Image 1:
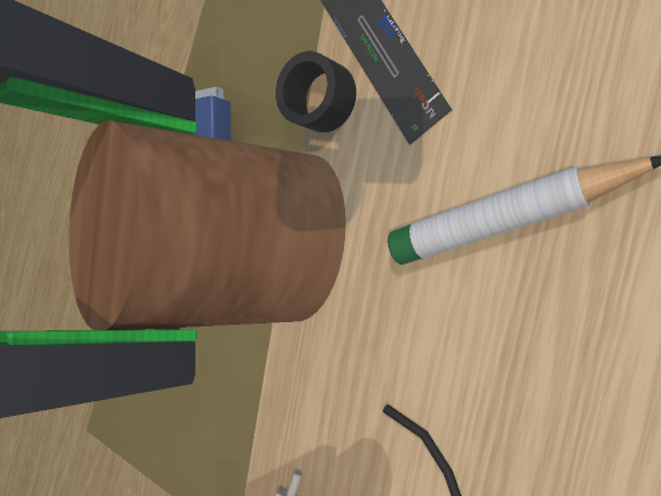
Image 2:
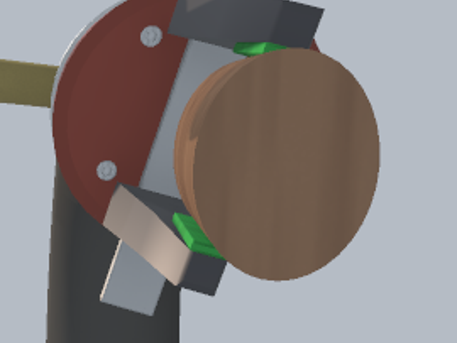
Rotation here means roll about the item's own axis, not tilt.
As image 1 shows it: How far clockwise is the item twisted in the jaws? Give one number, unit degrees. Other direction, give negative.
+17

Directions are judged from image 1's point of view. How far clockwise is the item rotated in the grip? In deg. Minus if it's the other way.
+17

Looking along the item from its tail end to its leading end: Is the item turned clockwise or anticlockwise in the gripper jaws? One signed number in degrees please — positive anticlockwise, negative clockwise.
-17
